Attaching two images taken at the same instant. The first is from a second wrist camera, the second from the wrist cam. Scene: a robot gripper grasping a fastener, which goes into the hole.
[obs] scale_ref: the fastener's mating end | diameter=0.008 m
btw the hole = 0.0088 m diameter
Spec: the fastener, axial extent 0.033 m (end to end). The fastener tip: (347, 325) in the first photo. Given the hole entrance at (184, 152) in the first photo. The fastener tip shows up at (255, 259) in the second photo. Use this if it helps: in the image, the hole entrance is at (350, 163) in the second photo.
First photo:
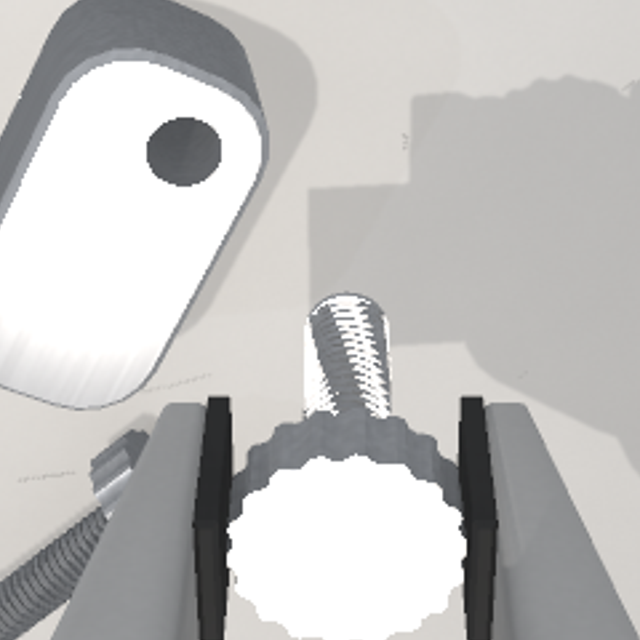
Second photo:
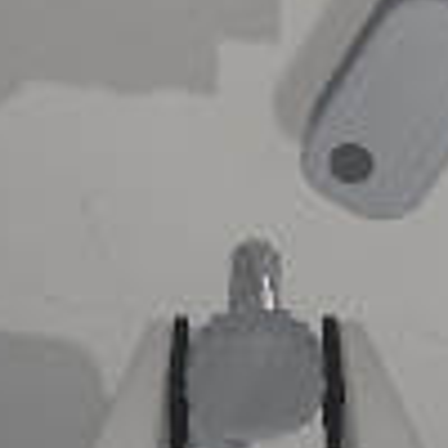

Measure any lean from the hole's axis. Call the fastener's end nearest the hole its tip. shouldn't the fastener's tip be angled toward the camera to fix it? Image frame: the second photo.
yes
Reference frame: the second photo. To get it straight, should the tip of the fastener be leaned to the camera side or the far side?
Lean it 2.1° to the camera side.
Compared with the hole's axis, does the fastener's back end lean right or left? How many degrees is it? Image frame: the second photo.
Right, 8.7 degrees
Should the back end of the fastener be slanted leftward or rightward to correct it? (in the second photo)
It should be slanted leftward.
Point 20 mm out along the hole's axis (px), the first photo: (198, 236)
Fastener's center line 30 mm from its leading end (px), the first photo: (347, 526)
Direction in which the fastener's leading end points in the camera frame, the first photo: [0.00, -0.51, 0.86]
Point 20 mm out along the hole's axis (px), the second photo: (342, 214)
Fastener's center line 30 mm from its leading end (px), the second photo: (254, 374)
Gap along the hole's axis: 38.2 mm
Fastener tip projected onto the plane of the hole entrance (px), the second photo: (286, 155)
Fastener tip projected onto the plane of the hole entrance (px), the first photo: (294, 151)
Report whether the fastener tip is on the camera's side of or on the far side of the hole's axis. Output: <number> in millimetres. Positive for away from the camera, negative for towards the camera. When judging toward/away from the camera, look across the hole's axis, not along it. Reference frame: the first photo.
3.0
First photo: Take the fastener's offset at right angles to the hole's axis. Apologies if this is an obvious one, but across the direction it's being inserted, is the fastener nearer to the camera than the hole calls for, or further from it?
further
